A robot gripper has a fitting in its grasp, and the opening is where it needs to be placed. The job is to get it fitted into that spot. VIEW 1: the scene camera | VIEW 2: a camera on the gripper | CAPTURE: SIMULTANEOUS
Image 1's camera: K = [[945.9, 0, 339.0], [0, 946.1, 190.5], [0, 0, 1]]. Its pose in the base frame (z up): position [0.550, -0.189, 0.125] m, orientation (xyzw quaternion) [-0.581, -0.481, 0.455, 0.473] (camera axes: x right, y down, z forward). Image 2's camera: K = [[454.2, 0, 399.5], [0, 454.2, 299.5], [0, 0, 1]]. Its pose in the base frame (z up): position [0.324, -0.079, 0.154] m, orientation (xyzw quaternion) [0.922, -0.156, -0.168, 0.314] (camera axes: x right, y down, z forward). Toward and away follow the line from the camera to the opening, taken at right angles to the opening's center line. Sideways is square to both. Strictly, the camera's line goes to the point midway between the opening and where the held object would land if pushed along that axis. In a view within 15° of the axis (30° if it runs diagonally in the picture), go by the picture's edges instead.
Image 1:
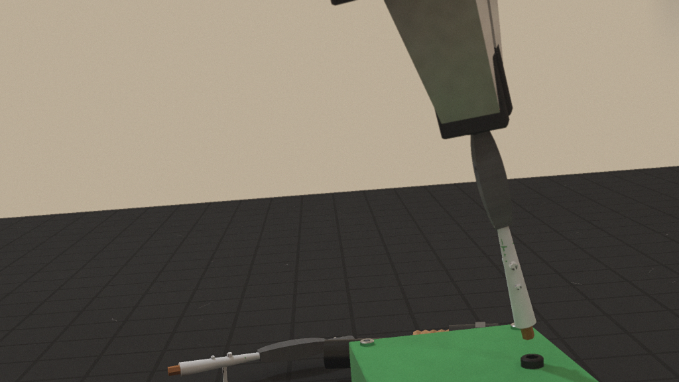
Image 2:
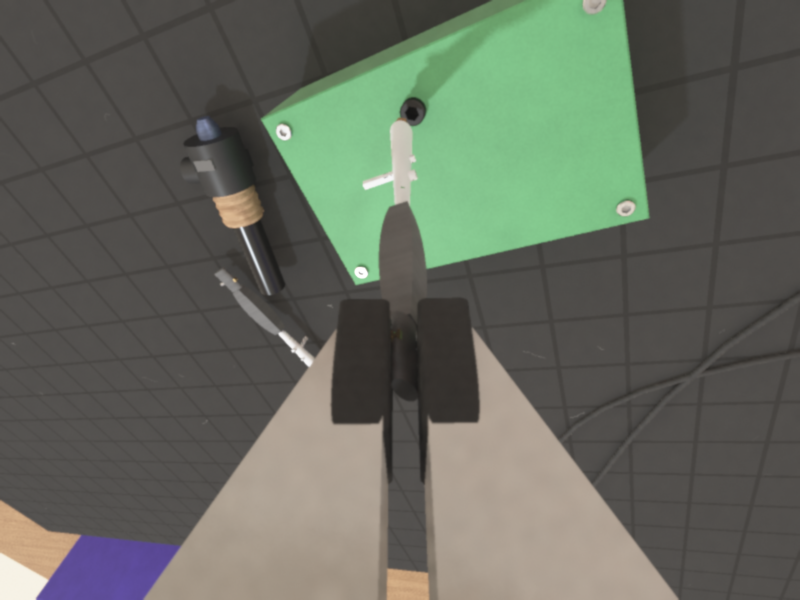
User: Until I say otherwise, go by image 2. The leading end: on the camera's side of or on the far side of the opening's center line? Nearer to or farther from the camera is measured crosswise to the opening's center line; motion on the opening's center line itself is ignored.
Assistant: far side
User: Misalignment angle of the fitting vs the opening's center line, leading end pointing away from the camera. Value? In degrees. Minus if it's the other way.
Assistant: -1
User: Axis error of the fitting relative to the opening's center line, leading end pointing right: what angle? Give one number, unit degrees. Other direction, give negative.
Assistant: -15
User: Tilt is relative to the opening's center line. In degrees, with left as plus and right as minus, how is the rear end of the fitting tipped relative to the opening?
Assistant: -15°
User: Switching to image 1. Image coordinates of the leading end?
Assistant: x=528, y=337
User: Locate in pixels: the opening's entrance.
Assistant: x=531, y=356
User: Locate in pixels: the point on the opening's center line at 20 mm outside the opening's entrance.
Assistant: x=528, y=291
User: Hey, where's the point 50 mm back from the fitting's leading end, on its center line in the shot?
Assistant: x=492, y=182
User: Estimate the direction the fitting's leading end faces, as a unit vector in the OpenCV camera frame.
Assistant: [0.27, 0.92, 0.29]
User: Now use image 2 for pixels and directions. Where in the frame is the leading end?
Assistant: x=401, y=123
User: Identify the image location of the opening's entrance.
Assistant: x=411, y=113
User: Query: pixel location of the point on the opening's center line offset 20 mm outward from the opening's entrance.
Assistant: x=395, y=142
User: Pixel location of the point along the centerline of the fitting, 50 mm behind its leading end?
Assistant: x=403, y=258
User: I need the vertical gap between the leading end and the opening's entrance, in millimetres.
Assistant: 5 mm
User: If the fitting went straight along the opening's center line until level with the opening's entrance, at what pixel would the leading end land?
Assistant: x=405, y=116
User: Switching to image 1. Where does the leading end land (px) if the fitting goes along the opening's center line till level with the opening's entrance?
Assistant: x=529, y=355
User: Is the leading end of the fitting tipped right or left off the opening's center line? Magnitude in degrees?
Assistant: right, 9 degrees
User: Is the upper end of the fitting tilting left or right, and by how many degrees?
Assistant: Left, 9 degrees
